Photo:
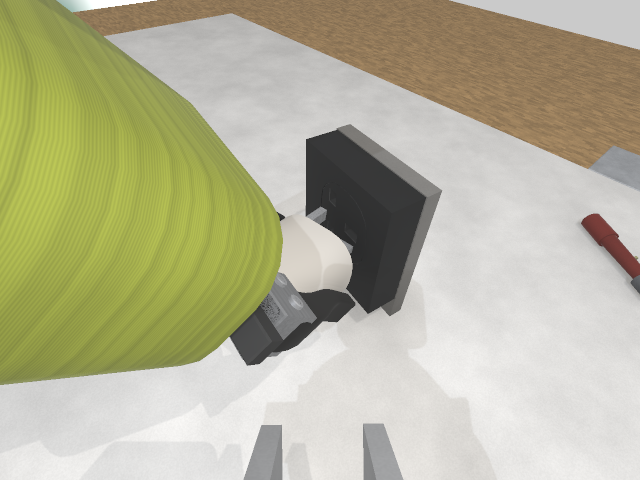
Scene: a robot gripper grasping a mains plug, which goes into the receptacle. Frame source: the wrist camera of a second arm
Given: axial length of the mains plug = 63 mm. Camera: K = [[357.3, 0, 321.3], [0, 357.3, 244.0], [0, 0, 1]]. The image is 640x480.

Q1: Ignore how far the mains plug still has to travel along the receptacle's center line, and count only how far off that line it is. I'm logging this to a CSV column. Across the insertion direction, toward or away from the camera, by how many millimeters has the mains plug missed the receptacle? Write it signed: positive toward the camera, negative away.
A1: -5.8
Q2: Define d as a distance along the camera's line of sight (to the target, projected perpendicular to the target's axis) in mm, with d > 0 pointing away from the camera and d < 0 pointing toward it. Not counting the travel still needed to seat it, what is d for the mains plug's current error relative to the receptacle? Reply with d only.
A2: 5.8
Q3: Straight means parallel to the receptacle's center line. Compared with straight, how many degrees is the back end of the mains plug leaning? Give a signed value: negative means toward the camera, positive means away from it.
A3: -17.8°
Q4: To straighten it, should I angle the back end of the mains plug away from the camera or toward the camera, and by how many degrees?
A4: Away from the camera, 17.8 degrees
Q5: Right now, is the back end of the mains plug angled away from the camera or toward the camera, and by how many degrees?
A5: Toward the camera, 17.8 degrees
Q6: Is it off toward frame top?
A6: No
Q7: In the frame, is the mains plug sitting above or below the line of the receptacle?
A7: Below
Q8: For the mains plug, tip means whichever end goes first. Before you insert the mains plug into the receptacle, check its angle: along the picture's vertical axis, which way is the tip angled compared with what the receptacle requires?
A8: Up
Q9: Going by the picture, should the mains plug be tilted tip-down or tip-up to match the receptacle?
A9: tip-down
